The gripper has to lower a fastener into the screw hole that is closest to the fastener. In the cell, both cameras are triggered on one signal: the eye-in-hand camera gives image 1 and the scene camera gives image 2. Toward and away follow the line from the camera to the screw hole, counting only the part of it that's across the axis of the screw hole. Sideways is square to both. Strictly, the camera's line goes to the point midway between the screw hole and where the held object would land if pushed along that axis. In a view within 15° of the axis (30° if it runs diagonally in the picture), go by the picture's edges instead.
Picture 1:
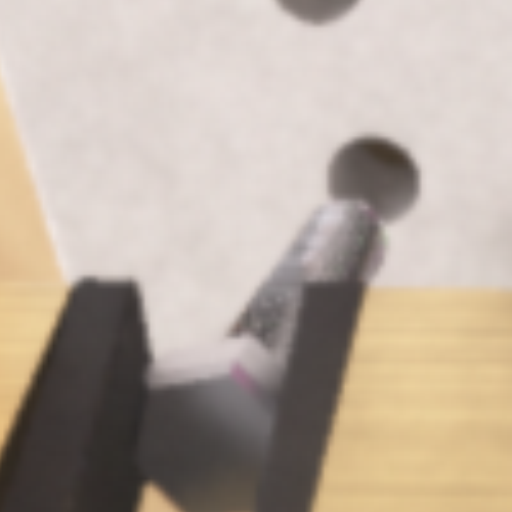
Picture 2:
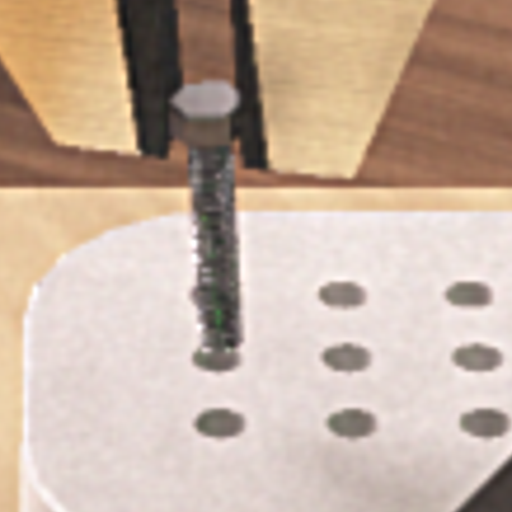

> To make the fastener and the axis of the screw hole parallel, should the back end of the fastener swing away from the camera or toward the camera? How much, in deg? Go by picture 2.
toward, 1 deg
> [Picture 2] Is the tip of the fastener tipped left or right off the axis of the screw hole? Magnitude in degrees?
right, 4 deg
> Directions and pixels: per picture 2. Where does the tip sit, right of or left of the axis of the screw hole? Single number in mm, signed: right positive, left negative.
0
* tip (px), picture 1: (346,239)
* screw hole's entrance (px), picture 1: (373,181)
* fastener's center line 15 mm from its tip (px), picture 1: (235,410)
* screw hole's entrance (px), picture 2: (220,423)
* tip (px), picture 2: (220,342)
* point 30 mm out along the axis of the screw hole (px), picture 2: (228,14)
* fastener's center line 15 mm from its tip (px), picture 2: (209,136)
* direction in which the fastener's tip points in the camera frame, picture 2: [0.05, 0.90, 0.44]
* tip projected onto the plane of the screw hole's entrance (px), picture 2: (219,424)
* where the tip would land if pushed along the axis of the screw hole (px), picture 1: (371,183)
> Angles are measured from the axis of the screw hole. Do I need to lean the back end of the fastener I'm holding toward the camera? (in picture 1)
Yes.
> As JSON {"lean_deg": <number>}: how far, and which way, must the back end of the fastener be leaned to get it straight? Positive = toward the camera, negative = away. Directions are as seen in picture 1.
{"lean_deg": 2}
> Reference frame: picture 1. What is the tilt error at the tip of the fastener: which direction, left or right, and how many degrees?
Right, 3°
